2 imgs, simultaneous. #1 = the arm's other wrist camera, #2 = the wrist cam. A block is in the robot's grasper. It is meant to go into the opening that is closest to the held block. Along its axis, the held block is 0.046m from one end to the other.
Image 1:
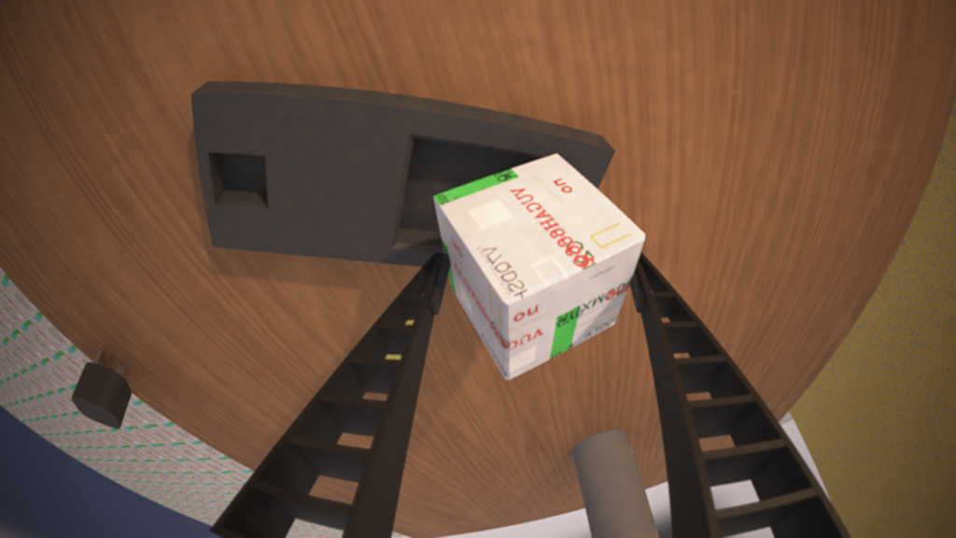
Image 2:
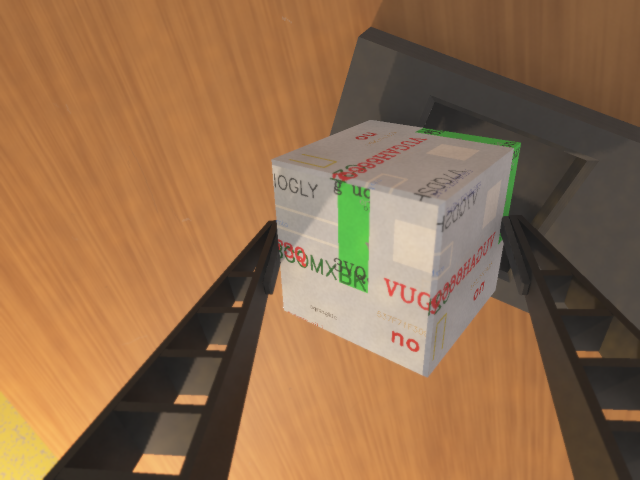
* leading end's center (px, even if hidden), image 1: [499, 222]
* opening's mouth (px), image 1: [465, 204]
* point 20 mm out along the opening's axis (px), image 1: [471, 237]
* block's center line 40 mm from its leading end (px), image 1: [562, 302]
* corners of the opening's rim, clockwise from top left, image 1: [414, 140], [541, 161], [506, 256], [396, 245]
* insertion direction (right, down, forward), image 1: [-0.13, -0.67, 0.73]
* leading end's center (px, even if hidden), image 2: [433, 202]
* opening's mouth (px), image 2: [473, 197]
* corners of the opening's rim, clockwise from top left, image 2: [433, 103], [588, 163], [507, 276], [382, 223]
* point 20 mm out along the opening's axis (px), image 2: [467, 231]
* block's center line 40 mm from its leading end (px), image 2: [359, 258]
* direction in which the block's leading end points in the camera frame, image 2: [0.61, -0.39, 0.69]
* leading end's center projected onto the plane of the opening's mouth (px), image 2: [438, 186]
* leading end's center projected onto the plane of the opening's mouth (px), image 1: [494, 205]
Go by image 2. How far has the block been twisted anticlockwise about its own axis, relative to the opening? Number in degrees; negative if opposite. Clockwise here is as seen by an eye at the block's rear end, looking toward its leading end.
20.1
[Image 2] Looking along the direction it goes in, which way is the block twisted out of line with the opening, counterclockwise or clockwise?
It's twisted 20.1° counterclockwise out of line.
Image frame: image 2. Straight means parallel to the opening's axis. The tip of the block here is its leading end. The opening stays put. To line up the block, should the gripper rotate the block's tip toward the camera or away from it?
Rotate the tip 4.4° toward the camera.
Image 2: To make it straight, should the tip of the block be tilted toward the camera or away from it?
The tip should be tilted 4.4° toward the camera.
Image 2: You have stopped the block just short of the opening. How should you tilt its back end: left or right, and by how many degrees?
Right, 18.6°
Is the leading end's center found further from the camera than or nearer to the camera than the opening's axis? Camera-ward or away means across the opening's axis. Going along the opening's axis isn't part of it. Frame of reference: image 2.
nearer
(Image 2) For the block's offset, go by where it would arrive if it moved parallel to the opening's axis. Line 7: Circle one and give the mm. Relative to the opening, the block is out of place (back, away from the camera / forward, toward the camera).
Forward, toward the camera, 1 mm
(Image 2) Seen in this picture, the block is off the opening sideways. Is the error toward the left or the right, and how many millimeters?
Toward the left, 11 mm
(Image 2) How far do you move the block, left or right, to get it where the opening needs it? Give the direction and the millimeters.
11 mm right
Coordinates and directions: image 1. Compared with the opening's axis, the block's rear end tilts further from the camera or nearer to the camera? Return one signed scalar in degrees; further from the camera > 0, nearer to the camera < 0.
8.6
